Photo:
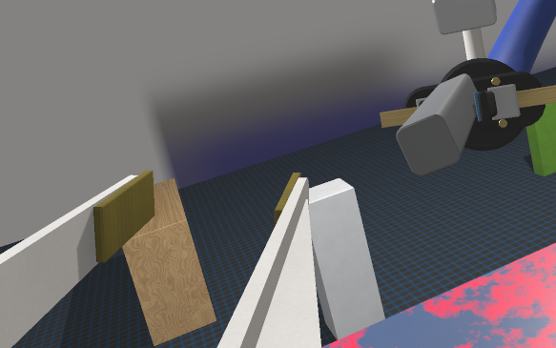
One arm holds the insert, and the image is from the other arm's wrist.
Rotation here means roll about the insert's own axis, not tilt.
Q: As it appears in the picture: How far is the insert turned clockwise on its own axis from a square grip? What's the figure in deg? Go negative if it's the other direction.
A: -14.2
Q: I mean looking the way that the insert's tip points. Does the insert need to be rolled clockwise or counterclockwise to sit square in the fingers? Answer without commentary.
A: Counterclockwise
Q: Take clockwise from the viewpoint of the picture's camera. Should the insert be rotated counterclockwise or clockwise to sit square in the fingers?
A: Clockwise
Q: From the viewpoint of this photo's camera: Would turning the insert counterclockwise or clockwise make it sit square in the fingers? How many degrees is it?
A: Clockwise, 14.2 degrees
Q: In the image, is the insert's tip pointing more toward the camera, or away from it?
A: Toward
